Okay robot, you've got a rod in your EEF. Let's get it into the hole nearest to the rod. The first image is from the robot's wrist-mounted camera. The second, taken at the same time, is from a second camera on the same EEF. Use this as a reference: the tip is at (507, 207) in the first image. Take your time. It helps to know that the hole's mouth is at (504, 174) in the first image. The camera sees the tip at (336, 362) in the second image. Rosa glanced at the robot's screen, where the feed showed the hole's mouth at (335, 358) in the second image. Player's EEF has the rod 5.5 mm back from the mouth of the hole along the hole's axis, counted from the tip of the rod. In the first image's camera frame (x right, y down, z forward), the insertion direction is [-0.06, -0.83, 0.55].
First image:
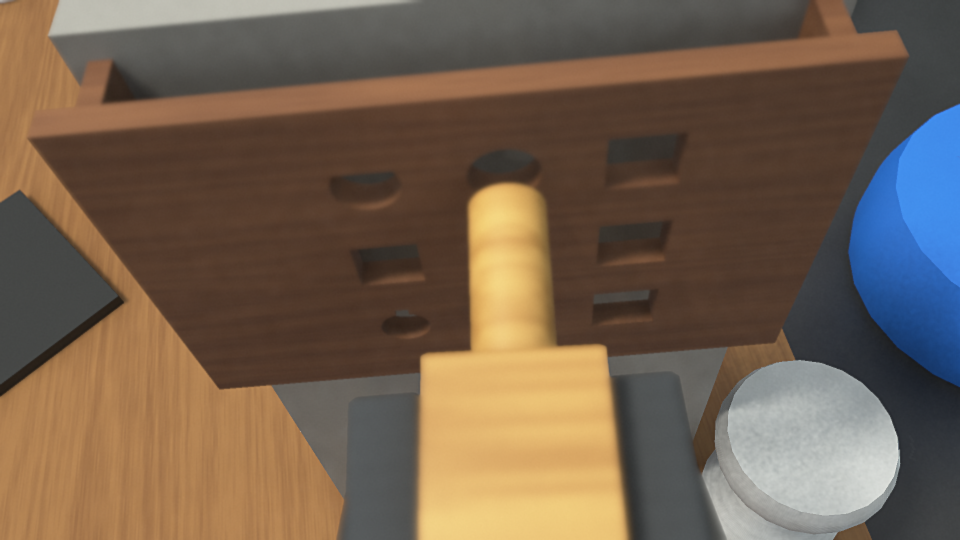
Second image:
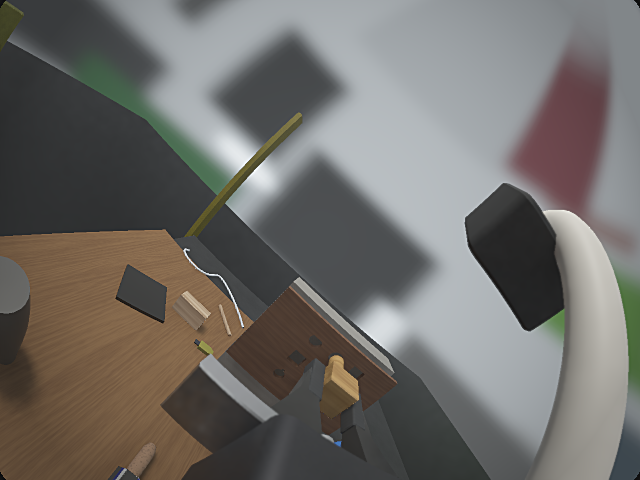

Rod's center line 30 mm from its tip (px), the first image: (519, 461)
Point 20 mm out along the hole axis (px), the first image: (518, 320)
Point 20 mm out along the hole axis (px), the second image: (335, 374)
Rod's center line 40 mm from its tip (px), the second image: (331, 399)
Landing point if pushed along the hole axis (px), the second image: (336, 358)
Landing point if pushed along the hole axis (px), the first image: (503, 170)

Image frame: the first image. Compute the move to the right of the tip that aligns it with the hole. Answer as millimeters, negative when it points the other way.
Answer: +0.1

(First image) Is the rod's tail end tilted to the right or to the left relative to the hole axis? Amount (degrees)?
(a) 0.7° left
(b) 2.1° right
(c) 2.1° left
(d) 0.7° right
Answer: c

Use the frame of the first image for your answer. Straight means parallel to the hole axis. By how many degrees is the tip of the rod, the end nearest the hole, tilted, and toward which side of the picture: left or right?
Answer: 2.1° to the right

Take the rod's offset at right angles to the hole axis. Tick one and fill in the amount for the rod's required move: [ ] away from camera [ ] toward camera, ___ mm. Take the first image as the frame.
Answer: Away from camera, 0.8 mm

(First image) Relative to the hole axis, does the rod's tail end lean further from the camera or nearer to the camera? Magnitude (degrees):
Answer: Further, 1.2°
